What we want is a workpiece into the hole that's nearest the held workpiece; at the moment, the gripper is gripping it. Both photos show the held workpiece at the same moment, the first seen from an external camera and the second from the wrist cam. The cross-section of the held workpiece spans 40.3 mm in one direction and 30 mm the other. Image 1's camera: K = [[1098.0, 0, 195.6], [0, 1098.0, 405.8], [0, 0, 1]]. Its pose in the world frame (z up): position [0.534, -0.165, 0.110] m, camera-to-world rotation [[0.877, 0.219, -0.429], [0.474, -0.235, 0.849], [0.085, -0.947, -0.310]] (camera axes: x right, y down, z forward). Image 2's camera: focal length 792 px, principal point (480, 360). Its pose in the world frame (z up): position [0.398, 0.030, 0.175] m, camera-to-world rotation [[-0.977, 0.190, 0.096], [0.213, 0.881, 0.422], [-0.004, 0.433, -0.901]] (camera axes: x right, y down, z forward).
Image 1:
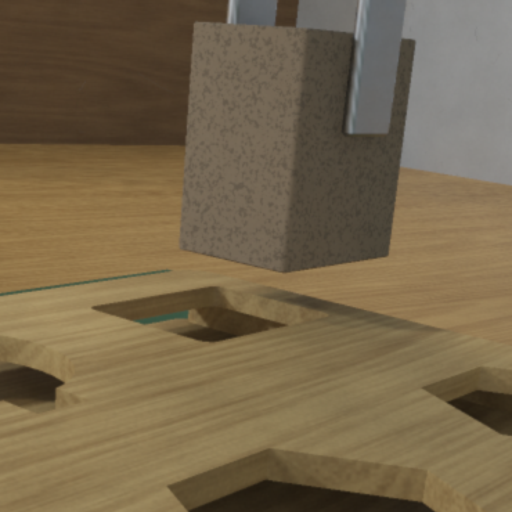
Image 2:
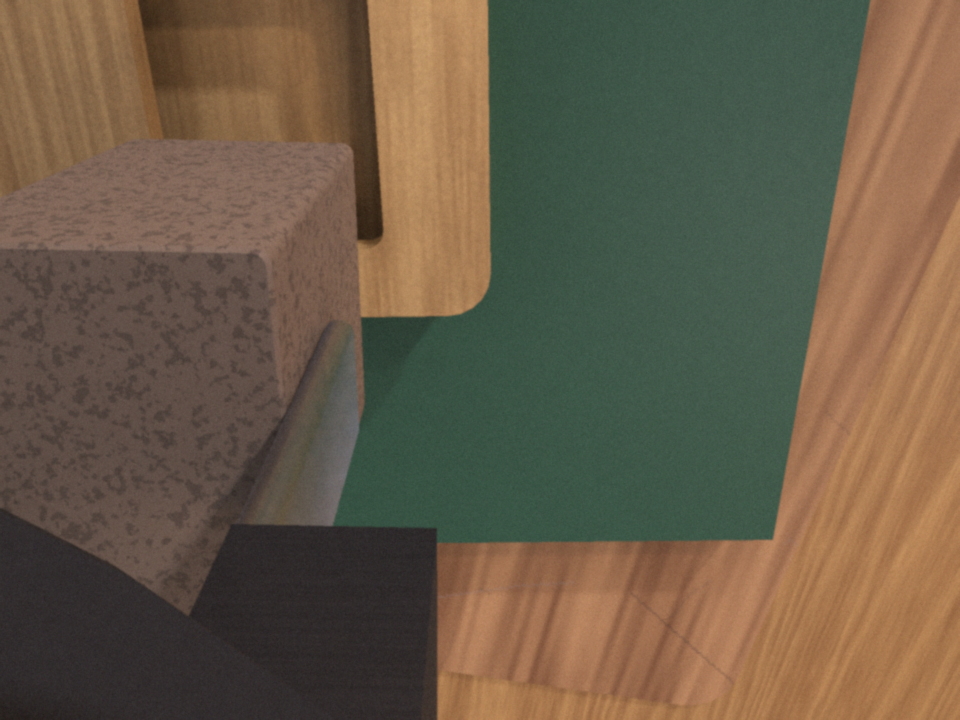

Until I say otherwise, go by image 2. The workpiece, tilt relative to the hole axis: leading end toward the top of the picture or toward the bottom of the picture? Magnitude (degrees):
0°

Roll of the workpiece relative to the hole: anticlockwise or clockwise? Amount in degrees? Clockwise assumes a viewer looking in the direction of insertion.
2° clockwise

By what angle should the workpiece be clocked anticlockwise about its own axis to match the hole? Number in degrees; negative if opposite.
2

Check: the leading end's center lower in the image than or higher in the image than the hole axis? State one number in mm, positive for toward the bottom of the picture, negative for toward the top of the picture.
23.3

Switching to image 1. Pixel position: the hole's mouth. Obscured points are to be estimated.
(213, 311)

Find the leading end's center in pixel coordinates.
(285, 252)

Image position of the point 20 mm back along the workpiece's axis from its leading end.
(294, 162)

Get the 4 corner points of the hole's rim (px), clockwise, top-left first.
(85, 307), (216, 285), (333, 315), (209, 343)

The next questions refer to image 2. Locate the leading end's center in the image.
(254, 284)

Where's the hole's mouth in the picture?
(259, 104)

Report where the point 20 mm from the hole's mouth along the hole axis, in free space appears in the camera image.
(216, 128)

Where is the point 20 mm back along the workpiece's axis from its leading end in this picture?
(212, 340)

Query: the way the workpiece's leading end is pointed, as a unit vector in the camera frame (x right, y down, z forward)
[-0.01, -0.43, 0.91]

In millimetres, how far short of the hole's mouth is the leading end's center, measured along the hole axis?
10.8 mm

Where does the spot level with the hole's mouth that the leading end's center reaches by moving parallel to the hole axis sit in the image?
(272, 260)

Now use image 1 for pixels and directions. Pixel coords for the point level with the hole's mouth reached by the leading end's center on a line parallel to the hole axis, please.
(280, 299)

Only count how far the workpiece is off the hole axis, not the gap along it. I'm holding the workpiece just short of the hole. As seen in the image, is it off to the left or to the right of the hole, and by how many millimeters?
To the right, 14.5 mm
